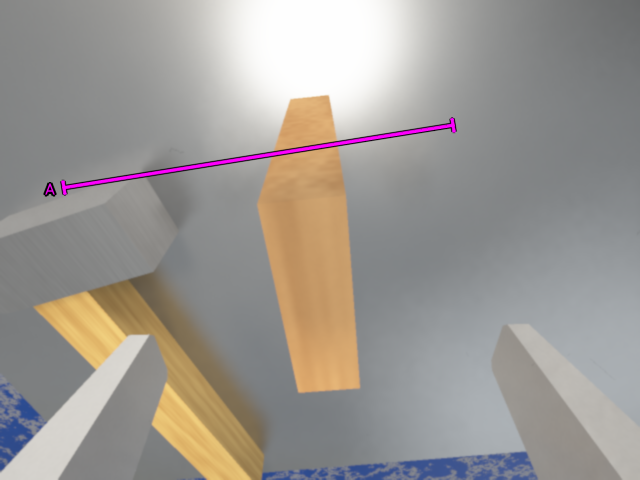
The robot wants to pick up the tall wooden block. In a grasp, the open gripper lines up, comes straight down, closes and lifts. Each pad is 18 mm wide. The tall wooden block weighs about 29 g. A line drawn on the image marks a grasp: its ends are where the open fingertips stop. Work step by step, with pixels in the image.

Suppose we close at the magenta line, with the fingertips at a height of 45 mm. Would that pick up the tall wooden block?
Open fingertips: (63, 187) and (453, 125)
Way in: clear.
The fingers overlap it by 35 mm from their tips.
Width at the pads: 18 mm
Once gripped, the pads press on it head-on.
Weight: about 29 g
Center of mass: (317, 211), 19 mm horizontally from the middle of where it's gripped
The pads can hold that.
Answer: Yes.
